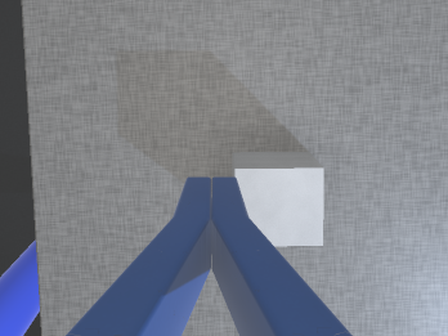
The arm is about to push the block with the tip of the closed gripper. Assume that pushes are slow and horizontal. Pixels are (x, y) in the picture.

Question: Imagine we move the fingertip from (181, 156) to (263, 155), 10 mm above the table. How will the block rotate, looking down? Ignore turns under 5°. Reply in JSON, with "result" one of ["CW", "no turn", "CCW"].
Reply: {"result": "CW"}
